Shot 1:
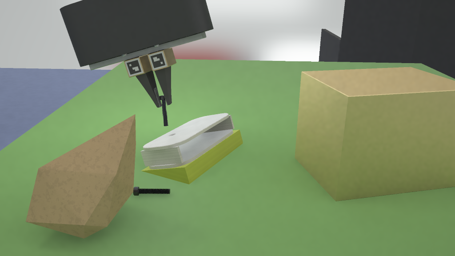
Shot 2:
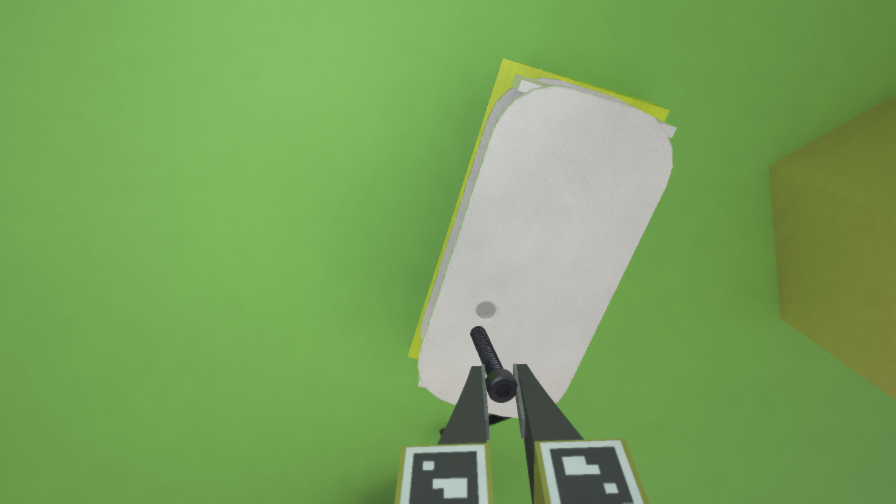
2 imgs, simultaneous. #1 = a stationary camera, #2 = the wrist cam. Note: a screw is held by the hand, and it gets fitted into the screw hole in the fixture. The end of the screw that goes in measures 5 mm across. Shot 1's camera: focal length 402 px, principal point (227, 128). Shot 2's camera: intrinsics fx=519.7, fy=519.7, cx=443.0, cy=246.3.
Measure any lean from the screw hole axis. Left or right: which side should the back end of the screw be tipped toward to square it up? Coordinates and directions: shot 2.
Left

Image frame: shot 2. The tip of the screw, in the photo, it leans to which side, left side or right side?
left

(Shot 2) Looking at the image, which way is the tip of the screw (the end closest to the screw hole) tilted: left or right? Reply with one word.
left

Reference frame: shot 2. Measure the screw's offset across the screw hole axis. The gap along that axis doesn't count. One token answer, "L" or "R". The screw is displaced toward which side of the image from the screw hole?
L

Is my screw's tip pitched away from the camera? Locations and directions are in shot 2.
Yes.

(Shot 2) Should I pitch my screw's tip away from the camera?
No.

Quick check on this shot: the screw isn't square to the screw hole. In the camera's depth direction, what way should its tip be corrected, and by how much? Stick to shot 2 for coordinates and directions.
Toward the camera, 5°
